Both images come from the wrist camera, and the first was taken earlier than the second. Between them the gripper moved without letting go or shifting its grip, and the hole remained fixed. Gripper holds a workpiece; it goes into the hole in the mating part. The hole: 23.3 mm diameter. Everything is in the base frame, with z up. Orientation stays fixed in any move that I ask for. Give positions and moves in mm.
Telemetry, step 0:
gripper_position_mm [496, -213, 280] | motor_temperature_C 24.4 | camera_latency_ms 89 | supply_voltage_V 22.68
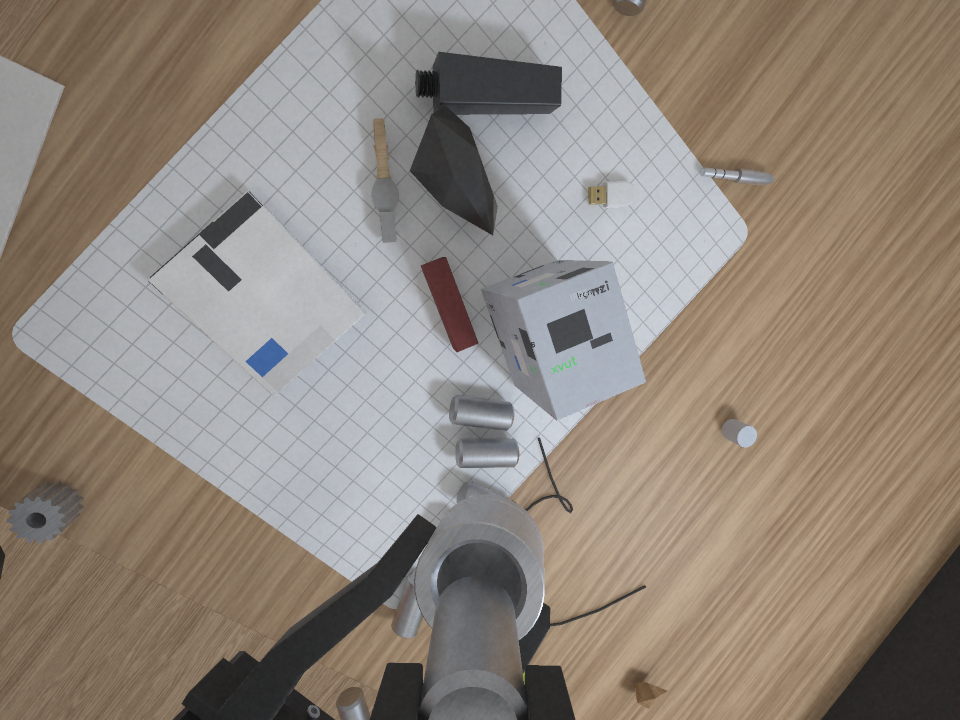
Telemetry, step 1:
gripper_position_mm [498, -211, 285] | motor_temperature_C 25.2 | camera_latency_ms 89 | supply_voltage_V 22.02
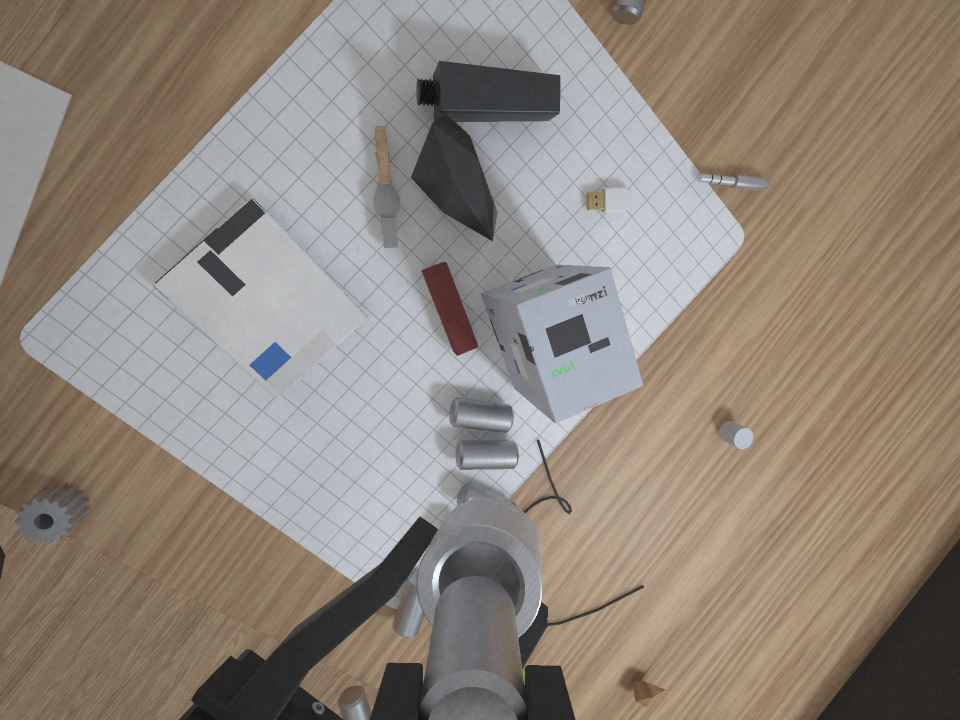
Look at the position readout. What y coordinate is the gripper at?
-211 mm

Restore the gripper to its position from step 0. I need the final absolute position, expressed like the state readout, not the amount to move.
[496, -213, 280]
